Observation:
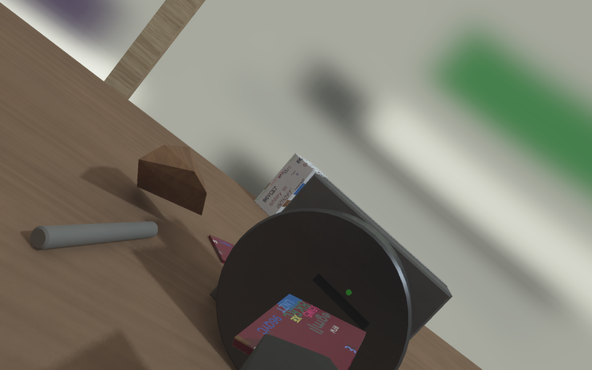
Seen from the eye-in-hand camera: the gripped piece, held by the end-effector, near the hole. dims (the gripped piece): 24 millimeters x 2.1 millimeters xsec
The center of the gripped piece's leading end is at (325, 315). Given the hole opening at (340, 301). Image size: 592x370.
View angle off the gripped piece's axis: 27°
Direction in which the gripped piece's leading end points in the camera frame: [0.38, -0.04, 0.93]
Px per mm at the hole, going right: 2.7
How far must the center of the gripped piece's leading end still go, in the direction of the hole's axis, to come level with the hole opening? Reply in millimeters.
Can't tell exactly when looking along the axis: about 29 to 45 mm. A side view would help.
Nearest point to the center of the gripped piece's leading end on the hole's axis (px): (321, 327)
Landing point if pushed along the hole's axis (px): (343, 292)
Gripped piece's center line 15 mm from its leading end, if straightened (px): (314, 329)
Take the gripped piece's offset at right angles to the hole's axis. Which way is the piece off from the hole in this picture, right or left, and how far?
Right, 1.3 mm
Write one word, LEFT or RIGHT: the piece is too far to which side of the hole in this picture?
RIGHT
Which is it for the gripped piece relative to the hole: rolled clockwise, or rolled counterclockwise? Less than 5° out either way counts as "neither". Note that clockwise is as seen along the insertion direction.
Counterclockwise
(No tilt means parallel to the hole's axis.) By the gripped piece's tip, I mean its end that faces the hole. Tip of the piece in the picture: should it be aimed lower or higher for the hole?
lower
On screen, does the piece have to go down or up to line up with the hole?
Down
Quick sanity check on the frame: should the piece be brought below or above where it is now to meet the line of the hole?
Below
